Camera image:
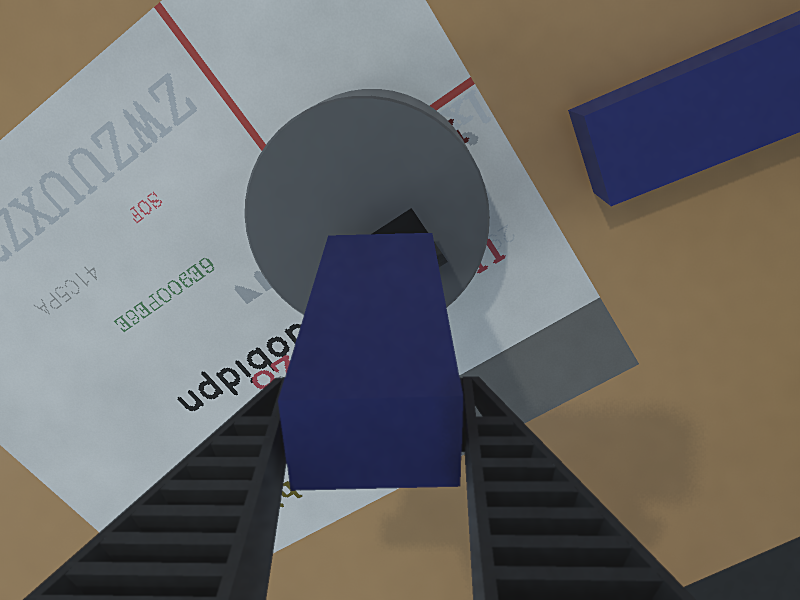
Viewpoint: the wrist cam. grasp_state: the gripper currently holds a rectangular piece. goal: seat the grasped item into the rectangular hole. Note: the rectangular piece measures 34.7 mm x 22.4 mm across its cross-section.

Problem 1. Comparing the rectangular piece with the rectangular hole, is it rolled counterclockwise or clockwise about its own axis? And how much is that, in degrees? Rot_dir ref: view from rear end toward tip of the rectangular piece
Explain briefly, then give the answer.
Across its tip, its midline runs from (330, 266) to (432, 263)
Matched to the rectangular hole, that would run from (340, 291) to (424, 238)
So it's rolled about 33° clockwise
So: 33° clockwise

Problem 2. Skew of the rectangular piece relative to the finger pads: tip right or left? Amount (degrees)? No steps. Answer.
2° left

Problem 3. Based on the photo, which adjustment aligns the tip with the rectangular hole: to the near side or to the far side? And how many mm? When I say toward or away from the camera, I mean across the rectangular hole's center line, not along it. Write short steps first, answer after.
Tip at (381, 265), rectangular hole at (387, 262)
Gap along the axis ≈ 7.7 mm
Pushed straight in, it lands at (382, 257)
Its miss has a component of 3.6 px to the near side
Scale that way ≈ 2.67 px/mm
Offset = 3.6 / 2.67 = 1.3 mm
So: 1.3 mm to the far side

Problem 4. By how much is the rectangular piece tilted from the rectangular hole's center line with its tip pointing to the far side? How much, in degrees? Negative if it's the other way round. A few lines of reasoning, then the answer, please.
Tip at (381, 265)
50 mm back along its center line: (378, 337)
If it were straight, that would be at (371, 330)
The difference has a component of 6.4 px to the far side
At about 3.41 px/mm, that's 6.4 / 3.41 = 1.9 mm
Its rear end leans asin(1.9 / 50) = 2° that way, so its tip points to the near side
So: -2

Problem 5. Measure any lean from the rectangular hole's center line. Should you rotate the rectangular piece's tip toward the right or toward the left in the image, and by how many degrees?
Toward the right, 2°

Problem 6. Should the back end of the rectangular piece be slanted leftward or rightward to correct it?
It should be slanted leftward.
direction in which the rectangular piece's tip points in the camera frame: [-0.01, -0.43, 0.90]
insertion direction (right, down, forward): [0.02, -0.39, 0.92]
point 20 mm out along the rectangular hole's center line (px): (385, 283)
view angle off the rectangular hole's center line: 20°
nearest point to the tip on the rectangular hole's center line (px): (386, 269)
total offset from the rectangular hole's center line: 2.4 mm
